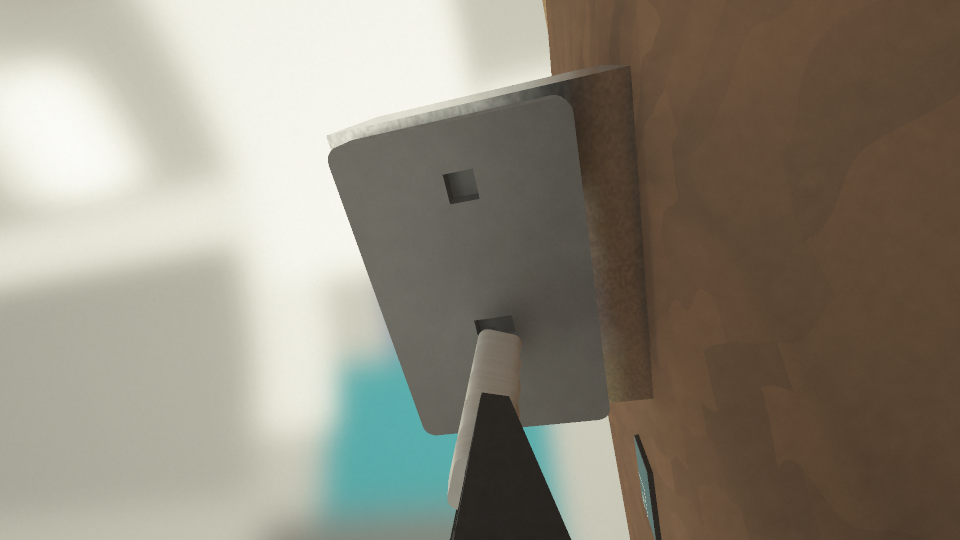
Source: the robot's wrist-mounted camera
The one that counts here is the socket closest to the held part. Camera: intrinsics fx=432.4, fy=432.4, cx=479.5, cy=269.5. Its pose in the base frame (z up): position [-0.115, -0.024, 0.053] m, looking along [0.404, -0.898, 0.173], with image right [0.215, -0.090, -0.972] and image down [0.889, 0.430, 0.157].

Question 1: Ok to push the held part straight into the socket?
Not yet. Tilt the held part's rear end 5° away from the camera, pivoting on its tip. Roll it 22° counterclockwise, as seen from its rear end. Move the held part 0.7 mm left and 1.4 mm toward the camera. Then guide it straight in.
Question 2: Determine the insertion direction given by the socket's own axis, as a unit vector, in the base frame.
[0.00, -1.00, 0.00]
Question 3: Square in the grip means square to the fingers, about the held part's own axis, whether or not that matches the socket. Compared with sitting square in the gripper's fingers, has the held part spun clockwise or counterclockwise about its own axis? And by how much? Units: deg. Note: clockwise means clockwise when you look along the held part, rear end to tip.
0°
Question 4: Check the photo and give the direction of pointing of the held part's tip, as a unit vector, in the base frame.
[0.09, -1.00, 0.01]
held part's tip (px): (498, 342)
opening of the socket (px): (496, 334)
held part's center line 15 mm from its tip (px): (494, 374)
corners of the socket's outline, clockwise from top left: (473, 320), (511, 315), (518, 347), (482, 351)
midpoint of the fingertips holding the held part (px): (485, 434)
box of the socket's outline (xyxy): [473, 315, 518, 351]
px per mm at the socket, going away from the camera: 3.1
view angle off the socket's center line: 34°
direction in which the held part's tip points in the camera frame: [0.10, -0.35, 0.93]
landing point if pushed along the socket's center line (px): (498, 338)
